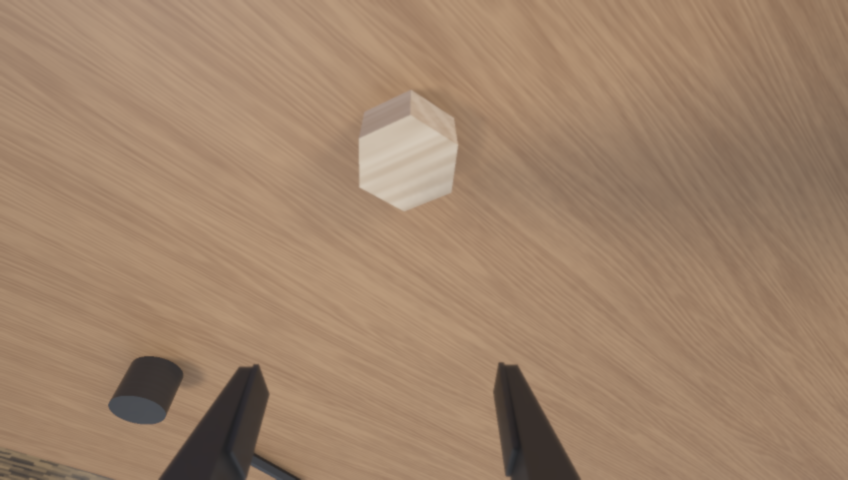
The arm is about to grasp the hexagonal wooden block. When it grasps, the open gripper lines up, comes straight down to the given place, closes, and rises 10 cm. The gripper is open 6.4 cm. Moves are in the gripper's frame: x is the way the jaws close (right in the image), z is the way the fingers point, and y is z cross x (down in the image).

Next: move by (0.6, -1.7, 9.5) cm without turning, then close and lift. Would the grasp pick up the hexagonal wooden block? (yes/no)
yes

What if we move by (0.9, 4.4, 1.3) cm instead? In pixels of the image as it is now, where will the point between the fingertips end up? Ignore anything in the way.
(415, 417)

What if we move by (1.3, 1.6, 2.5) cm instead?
(423, 342)

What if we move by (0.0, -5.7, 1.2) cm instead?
(370, 177)

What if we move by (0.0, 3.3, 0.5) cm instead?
(386, 422)

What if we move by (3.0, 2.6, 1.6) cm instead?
(475, 381)

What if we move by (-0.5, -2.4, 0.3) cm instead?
(357, 312)

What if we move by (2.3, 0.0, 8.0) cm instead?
(446, 210)
